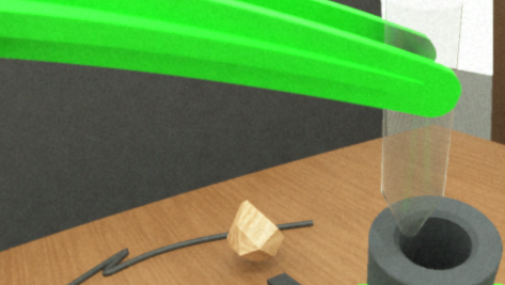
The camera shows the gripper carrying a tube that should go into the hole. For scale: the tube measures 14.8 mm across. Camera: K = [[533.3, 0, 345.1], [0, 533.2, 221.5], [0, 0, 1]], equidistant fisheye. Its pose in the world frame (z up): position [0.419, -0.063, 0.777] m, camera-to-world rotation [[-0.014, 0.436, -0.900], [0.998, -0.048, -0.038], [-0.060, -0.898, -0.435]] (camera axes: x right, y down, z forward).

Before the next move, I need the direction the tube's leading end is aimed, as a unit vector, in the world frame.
[-0.26, -0.04, -0.96]
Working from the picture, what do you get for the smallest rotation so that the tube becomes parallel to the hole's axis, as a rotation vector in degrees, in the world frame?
[-1, 2, 0]
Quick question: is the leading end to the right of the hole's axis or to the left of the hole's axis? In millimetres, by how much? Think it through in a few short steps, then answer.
Leading end at [409, 231], hole at [436, 238]
Gap along the axis ≈ 0.7 mm
Pushed straight in, it lands at [409, 234]
Its miss has a component of 27.6 px to the left
Scale that way ≈ 4.01 px/mm
Offset = 27.6 / 4.01 = 6.9 mm
Final answer: Left, 6.9 mm
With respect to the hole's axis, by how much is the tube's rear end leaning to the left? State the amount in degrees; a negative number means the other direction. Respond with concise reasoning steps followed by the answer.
Leading end at [409, 231]
50 mm back along its center line: [422, 40]
If it were straight, that would be at [426, 44]
The difference has a component of 4.8 px to the left
At about 5.16 px/mm, that's 4.8 / 5.16 = 0.9 mm
Its rear end leans asin(0.9 / 50) = 1° that way, so its leading end points to the right
Final answer: 1
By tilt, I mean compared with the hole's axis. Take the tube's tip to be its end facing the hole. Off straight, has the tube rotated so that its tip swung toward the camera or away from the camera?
Toward the camera
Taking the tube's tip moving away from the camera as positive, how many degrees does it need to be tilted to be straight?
2°
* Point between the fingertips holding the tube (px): [443, 77]
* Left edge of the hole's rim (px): [399, 233]
